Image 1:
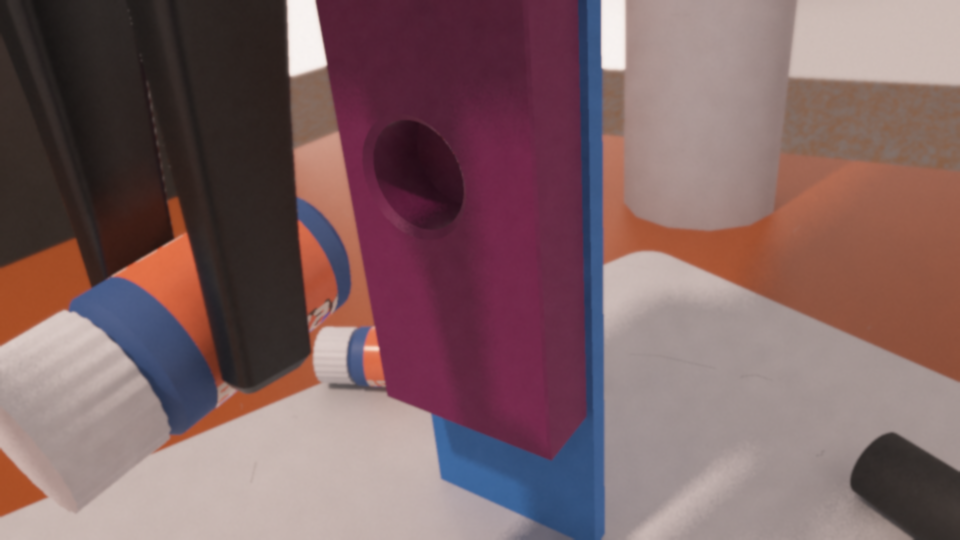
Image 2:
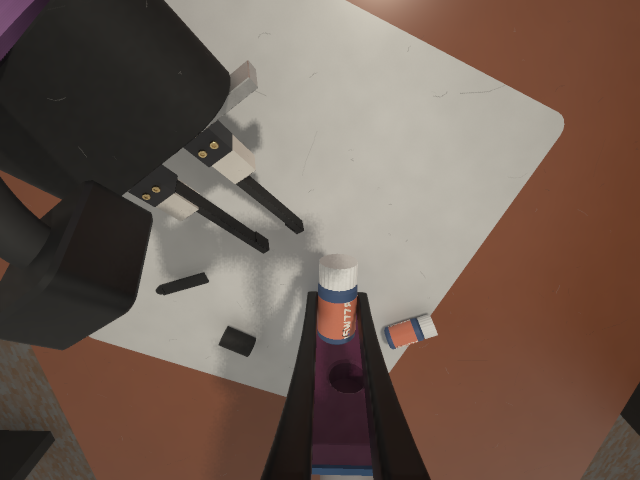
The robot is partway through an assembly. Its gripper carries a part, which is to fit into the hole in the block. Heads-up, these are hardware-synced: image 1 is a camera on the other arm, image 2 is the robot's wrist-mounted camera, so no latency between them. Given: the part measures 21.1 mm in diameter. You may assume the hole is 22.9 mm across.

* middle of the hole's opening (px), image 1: (411, 179)
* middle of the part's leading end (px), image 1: (307, 244)
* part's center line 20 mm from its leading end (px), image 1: (201, 317)
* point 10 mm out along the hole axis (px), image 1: (378, 197)
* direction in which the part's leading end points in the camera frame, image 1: [0.55, -0.52, 0.66]
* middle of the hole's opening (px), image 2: (347, 375)
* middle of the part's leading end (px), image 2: (336, 334)
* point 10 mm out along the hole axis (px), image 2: (348, 363)
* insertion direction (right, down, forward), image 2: [-0.02, 0.91, 0.42]
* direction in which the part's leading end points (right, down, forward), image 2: [-0.02, 0.95, 0.32]
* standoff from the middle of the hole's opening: 34.9 mm
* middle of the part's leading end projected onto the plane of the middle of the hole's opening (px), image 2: (334, 379)
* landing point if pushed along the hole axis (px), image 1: (443, 170)
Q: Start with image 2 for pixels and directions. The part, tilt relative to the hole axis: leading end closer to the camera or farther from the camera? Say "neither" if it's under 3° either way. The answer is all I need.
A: closer
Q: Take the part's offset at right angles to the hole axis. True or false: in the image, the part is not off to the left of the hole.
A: False
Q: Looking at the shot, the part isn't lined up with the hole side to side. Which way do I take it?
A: Right
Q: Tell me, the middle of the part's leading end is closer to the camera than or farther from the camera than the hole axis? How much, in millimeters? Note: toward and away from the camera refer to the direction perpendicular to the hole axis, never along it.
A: 3.6 mm closer
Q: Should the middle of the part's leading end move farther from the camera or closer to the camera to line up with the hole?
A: farther
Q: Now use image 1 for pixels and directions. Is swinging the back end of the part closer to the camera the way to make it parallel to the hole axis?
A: yes
